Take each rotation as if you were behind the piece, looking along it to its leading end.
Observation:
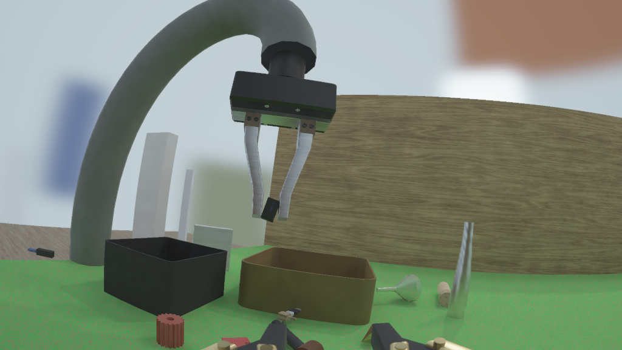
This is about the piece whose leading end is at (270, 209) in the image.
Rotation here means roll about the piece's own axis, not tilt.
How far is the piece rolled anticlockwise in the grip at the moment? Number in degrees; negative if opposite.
15
